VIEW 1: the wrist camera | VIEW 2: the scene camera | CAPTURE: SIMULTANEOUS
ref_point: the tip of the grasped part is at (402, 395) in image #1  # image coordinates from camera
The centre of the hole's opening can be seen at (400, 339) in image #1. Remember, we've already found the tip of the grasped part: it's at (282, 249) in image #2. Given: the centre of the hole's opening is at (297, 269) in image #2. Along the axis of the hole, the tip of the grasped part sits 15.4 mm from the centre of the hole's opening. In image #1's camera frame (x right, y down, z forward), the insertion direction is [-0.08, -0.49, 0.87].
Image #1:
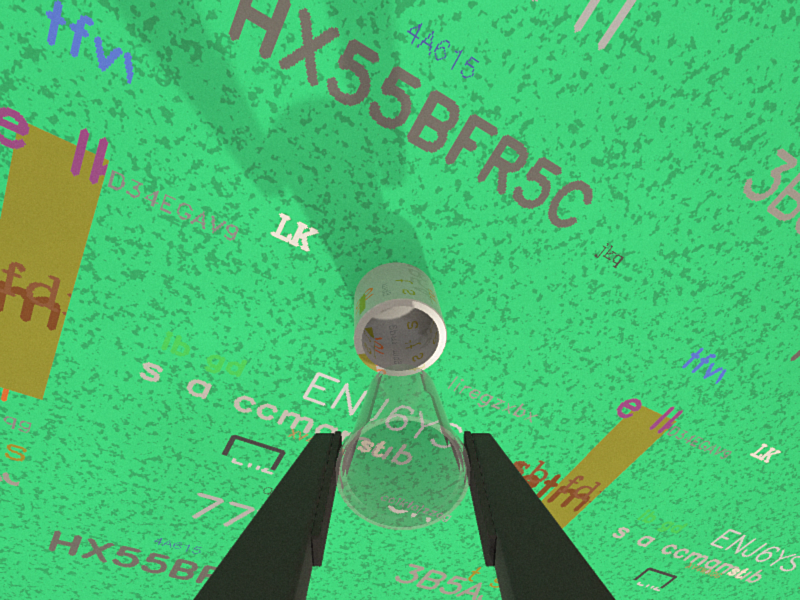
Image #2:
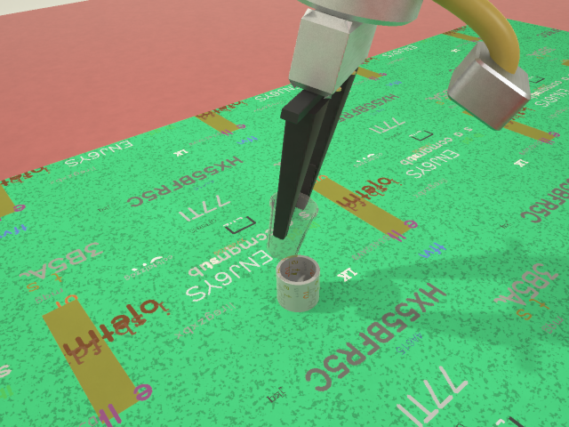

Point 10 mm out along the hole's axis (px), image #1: (403, 356)
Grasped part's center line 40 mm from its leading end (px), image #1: (402, 470)
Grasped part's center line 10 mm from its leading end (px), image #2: (285, 239)
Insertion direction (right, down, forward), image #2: [0.02, 0.81, 0.59]
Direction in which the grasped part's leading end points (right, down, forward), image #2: [-0.20, 0.79, 0.58]
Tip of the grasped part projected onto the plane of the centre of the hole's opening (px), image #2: (282, 264)
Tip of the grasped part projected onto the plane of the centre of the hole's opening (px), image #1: (398, 368)
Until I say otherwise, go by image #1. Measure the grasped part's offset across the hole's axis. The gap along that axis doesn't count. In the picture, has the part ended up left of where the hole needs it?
Yes
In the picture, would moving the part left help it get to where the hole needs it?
No
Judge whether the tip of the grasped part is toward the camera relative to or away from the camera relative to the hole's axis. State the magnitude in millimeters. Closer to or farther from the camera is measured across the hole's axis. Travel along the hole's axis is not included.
Away, 12 mm
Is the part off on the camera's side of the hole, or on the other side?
the other side
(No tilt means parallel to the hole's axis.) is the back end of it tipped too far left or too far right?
left
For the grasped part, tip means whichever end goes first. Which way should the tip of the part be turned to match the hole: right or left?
Left
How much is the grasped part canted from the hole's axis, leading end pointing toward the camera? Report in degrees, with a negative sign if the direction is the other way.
-12
